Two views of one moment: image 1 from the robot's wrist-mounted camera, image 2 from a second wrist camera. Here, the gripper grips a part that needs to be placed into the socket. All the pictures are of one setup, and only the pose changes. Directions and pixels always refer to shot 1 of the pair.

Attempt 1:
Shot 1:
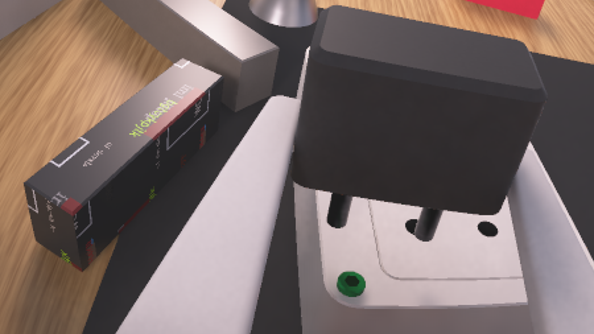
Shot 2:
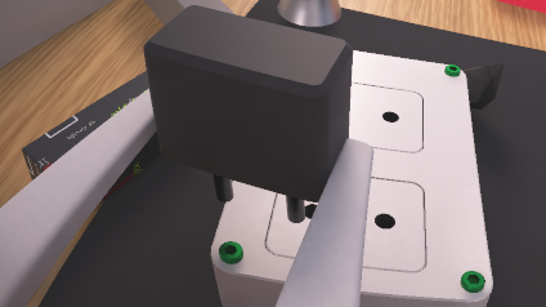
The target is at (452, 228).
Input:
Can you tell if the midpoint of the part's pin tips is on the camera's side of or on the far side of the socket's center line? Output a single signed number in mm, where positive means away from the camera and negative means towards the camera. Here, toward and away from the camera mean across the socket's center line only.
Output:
-18
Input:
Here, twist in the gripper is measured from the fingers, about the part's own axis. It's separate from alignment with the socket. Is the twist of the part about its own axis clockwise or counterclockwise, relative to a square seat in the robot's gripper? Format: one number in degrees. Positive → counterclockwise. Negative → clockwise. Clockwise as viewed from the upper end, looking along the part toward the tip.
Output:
0
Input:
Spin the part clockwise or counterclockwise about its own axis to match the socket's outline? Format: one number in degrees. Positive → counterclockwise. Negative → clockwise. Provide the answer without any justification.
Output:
10

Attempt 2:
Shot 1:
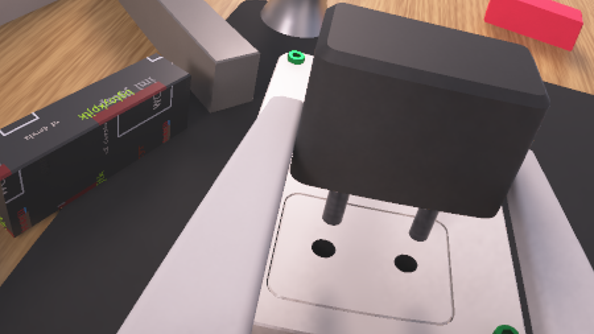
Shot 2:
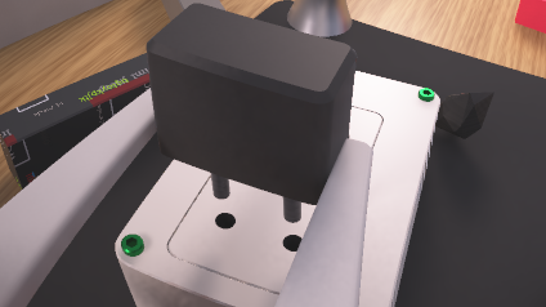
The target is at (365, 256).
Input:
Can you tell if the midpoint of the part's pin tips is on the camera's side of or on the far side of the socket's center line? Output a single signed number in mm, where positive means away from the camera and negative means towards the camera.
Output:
0
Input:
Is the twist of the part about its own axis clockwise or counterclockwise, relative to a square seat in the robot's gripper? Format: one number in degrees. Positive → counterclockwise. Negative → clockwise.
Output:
0
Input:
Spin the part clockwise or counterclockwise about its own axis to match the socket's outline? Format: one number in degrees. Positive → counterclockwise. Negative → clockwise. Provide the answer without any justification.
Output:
0
